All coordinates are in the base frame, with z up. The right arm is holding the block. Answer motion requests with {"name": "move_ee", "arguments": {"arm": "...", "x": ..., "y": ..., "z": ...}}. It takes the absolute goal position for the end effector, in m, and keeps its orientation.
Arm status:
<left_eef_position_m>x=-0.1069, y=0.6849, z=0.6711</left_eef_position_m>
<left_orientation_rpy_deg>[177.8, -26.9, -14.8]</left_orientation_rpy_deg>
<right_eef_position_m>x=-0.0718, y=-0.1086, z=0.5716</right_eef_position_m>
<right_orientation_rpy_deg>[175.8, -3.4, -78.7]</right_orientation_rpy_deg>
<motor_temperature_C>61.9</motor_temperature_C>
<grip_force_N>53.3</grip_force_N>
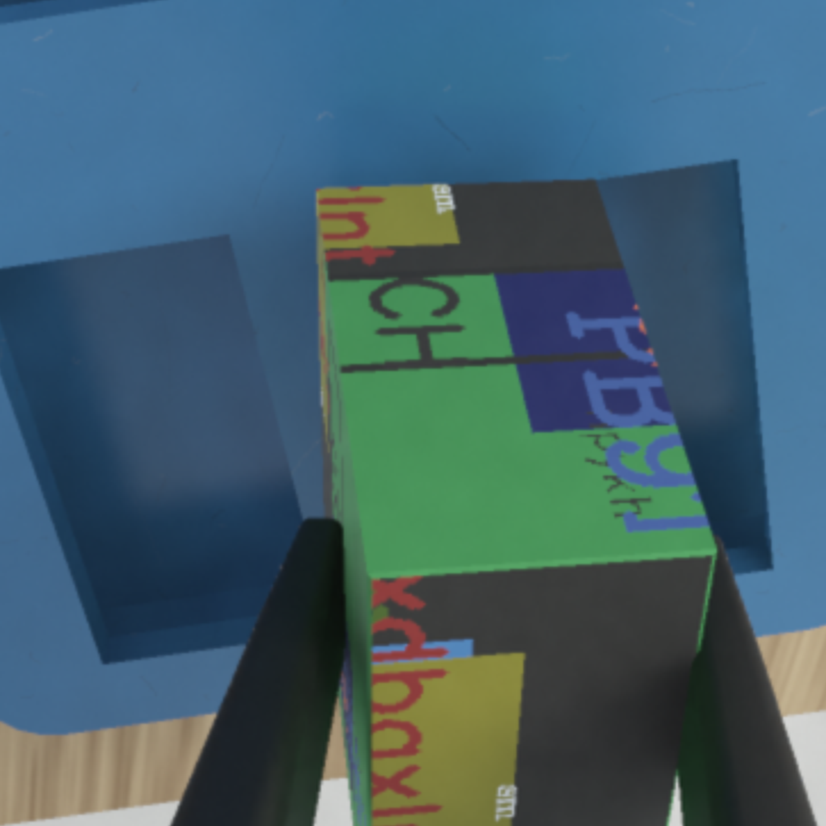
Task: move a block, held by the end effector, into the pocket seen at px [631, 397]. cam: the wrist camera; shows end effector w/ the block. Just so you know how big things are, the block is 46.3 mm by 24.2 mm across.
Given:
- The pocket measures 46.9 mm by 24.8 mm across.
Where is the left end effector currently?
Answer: x=-0.1069, y=0.6849, z=0.6711

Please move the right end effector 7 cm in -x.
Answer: {"name": "move_ee", "arguments": {"arm": "right", "x": -0.1418, "y": -0.1086, "z": 0.5716}}

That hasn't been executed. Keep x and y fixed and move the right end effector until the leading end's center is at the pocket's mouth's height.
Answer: {"name": "move_ee", "arguments": {"arm": "right", "x": -0.0718, "y": -0.1086, "z": 0.5666}}
